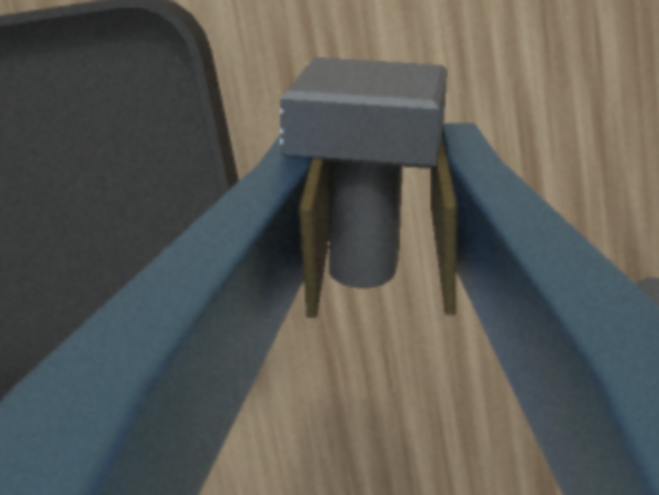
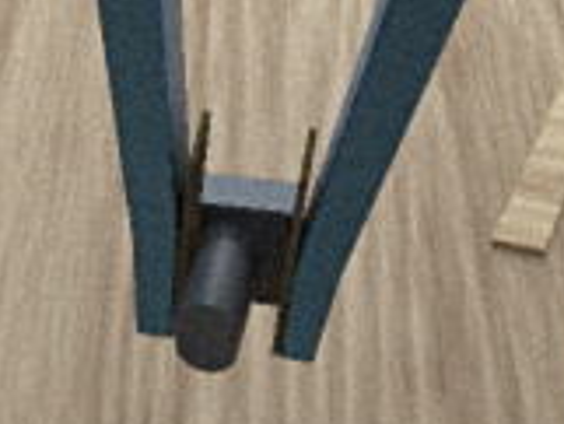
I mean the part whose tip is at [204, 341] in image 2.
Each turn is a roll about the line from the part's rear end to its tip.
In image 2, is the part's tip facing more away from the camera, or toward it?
toward

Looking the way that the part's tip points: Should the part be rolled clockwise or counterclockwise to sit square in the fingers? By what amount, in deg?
7 degrees counterclockwise

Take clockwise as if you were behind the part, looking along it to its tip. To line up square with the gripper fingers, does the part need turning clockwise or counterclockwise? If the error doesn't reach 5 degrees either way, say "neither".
counterclockwise
